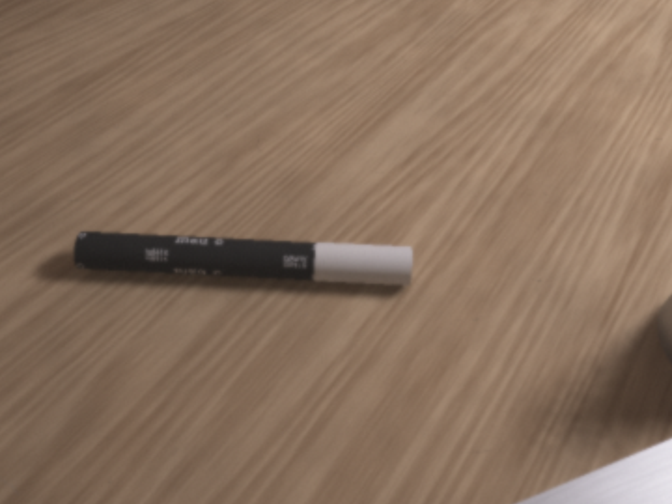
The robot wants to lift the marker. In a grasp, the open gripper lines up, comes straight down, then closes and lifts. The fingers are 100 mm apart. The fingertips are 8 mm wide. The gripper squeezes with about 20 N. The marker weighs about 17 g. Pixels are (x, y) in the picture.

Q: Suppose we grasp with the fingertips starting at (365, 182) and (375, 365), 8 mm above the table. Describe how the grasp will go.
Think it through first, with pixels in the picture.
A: Way in: clear.
The fingers overlap it by 8 mm from their tips.
Width at the pads: 16 mm
Once gripped, the pads press on it about 5° from head-on.
Weight: about 17 g
Center of mass: (246, 258), 53 mm horizontally from the middle of where it's gripped
The pads can hold that.
Answer: It's held firmly, and lifts cleanly.
